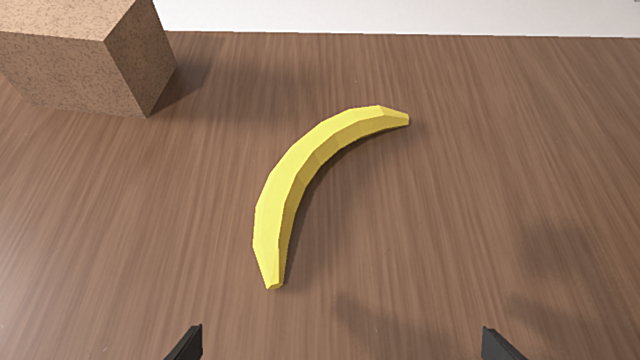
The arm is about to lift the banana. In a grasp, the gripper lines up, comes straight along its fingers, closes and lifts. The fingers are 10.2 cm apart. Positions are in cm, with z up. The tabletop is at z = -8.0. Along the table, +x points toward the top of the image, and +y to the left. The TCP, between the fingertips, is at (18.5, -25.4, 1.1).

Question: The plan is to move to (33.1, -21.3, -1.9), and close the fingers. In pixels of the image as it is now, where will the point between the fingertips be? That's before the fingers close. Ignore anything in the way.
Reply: (269, 111)

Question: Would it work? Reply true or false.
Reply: false

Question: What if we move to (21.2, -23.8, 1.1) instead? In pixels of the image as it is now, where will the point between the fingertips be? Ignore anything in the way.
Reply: (300, 268)
